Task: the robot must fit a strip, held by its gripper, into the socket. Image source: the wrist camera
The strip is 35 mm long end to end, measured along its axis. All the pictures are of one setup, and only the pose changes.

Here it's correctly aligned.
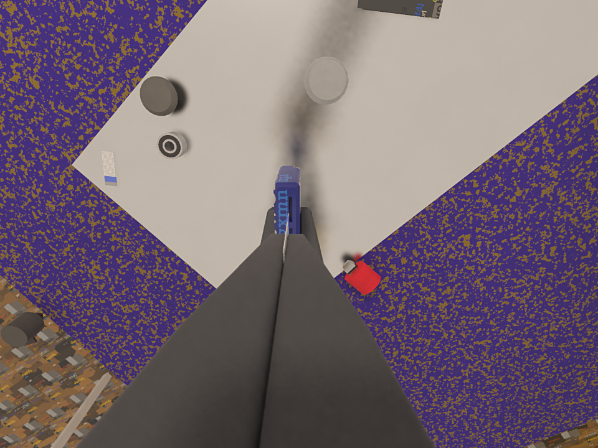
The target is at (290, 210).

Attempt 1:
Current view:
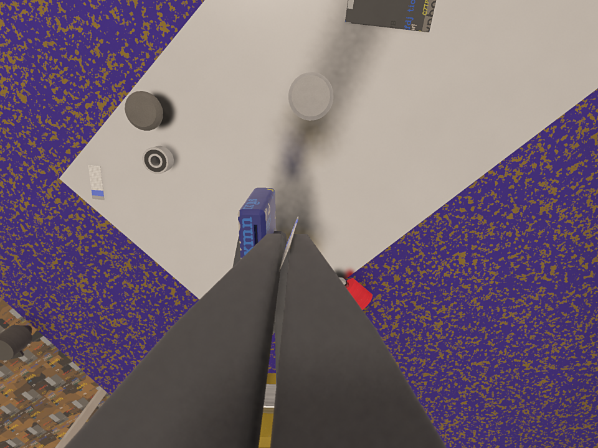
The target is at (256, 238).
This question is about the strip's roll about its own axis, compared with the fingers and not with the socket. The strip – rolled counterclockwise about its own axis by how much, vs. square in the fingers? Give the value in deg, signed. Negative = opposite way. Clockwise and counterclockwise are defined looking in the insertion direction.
-21

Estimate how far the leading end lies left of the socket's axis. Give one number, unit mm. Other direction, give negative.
-14.5

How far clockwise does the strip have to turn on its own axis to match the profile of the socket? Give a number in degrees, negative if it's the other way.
-21

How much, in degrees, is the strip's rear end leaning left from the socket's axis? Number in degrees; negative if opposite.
3

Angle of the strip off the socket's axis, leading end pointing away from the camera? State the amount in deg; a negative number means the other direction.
3

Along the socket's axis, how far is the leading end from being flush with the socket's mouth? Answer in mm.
9.4 mm

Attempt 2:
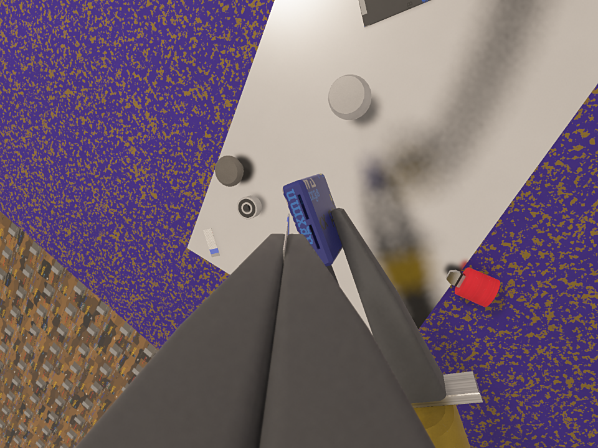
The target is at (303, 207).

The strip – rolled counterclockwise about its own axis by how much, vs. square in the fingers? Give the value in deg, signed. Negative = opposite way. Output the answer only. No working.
0

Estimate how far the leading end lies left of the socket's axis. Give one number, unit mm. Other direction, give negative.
-1.7

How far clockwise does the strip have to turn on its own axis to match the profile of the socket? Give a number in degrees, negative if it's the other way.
-23

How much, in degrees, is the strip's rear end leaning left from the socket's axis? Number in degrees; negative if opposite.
-17

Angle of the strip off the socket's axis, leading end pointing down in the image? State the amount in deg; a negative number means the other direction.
-7

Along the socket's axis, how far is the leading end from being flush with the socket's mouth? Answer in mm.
25.9 mm

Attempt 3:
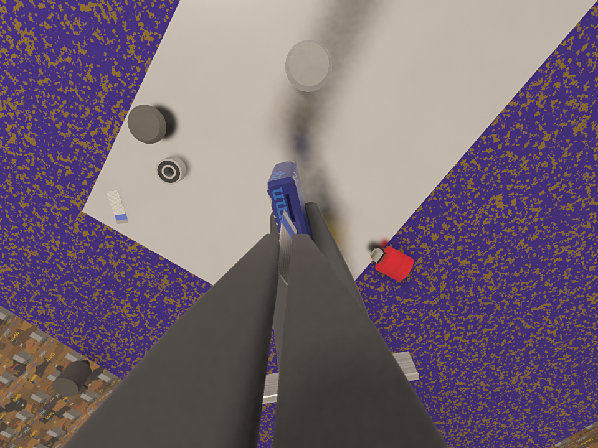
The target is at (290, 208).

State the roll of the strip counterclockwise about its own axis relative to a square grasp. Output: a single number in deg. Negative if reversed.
25

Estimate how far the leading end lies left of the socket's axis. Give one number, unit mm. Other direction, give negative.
-0.4

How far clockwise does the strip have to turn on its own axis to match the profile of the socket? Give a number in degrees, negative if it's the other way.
12

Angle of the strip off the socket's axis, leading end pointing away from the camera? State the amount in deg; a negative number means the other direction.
-15

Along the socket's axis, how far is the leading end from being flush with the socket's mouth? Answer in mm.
8.8 mm

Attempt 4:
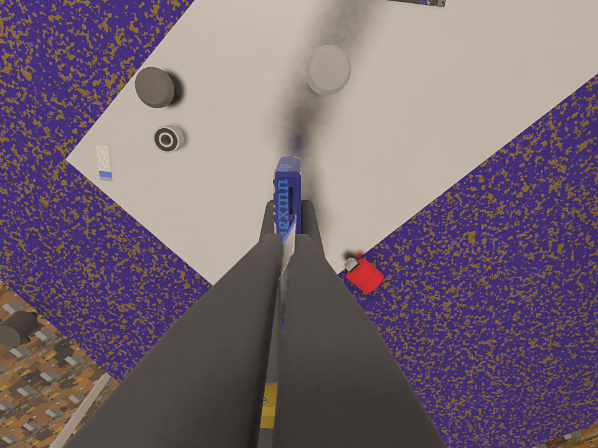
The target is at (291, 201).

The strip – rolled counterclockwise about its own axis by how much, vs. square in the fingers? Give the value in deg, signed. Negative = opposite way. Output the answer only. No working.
-26

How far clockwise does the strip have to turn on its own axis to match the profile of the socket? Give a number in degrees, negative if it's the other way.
-26

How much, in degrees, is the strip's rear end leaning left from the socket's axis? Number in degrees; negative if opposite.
0

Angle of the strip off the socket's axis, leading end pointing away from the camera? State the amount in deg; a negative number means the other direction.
0

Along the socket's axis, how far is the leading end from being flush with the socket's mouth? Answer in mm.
14.6 mm

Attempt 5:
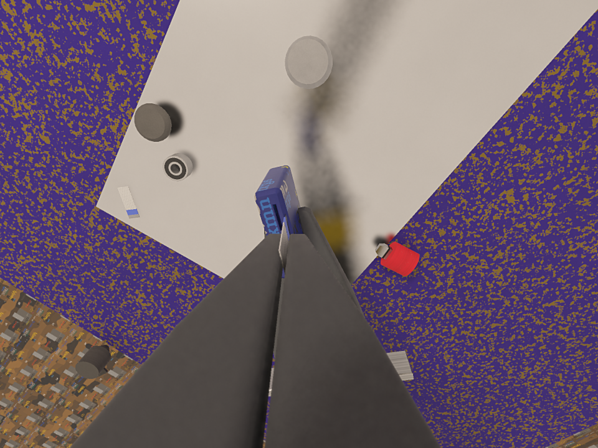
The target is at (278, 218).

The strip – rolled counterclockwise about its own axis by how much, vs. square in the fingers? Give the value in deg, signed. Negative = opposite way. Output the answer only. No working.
12

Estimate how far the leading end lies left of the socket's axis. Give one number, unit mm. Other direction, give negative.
-5.2

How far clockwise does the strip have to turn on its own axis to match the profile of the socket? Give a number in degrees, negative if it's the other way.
-2

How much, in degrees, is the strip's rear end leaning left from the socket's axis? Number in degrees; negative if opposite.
-2

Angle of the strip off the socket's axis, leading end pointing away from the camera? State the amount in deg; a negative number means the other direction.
4

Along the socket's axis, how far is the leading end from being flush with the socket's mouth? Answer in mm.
8.5 mm

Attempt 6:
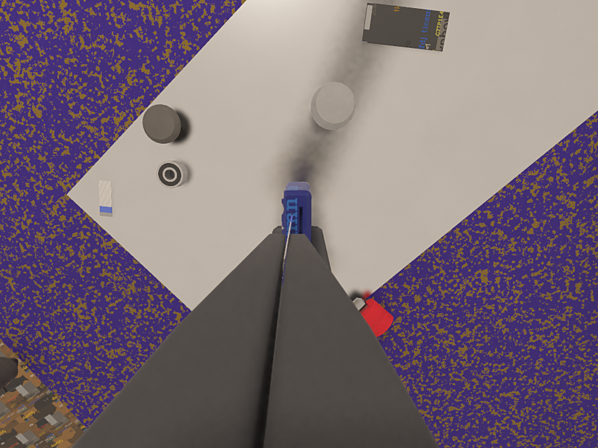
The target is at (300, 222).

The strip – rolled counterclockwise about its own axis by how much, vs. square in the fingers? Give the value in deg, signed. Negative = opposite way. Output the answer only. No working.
-8

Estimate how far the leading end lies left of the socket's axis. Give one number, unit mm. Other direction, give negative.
4.1

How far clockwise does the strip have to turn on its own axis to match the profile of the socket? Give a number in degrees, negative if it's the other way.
-8

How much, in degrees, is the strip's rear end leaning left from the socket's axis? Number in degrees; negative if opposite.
3

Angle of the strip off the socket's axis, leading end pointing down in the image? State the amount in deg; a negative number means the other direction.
-15

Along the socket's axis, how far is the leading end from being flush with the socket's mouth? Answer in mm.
Hard to tell when looking along the axis: probably 0 to 5 mm. A side view would help.

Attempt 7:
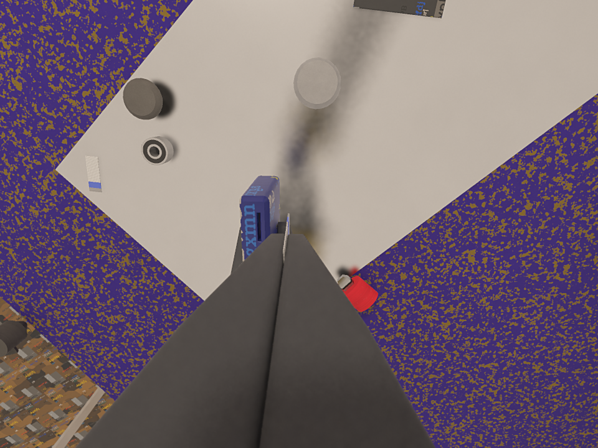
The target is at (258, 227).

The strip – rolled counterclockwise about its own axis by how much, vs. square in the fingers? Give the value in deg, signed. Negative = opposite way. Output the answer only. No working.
0

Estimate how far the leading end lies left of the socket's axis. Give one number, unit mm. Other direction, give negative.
-11.8

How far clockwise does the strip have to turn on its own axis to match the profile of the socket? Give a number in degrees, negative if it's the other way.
0

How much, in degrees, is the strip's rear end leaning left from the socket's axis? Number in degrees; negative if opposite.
-2

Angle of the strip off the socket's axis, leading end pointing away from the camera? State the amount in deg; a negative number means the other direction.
0

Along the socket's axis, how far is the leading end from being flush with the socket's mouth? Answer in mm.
0.3 mm
